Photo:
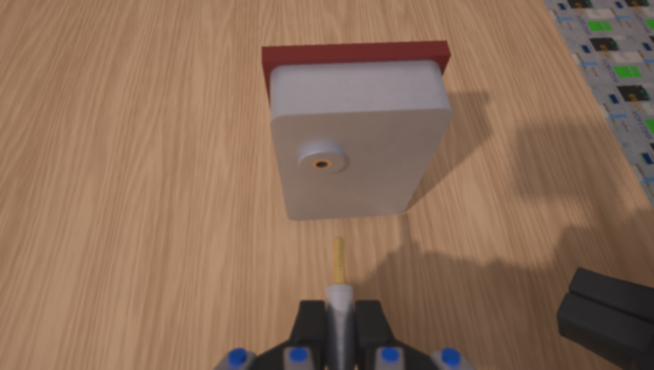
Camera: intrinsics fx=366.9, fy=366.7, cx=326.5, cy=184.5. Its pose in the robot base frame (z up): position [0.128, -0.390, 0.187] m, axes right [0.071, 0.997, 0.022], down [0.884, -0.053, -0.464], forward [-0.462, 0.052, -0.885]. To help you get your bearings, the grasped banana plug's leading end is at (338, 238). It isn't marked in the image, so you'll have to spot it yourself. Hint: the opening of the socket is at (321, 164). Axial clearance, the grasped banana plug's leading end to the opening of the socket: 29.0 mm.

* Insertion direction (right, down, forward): [-0.07, -0.88, 0.46]
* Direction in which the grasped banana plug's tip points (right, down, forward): [0.00, -0.87, 0.49]
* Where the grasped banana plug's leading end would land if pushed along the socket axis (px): (332, 169)
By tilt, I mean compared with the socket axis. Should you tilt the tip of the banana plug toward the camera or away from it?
toward
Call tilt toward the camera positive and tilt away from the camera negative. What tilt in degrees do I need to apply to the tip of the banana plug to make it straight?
+2.0°
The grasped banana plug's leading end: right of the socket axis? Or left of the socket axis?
Right
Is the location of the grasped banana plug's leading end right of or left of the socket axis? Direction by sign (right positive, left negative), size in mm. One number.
4.0
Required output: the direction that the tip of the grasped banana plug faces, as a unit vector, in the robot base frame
[-1.00, 0.07, -0.03]
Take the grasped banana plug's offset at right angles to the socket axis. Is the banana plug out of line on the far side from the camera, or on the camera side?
On the far side from the camera, 4.5 mm.
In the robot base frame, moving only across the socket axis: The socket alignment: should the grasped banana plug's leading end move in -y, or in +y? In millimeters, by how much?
4.3 mm -y
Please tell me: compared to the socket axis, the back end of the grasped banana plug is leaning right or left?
Left
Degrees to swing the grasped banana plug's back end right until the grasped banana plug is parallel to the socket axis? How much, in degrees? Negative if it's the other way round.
4.0
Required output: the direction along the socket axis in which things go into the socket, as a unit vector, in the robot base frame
[-1.00, 0.00, 0.00]
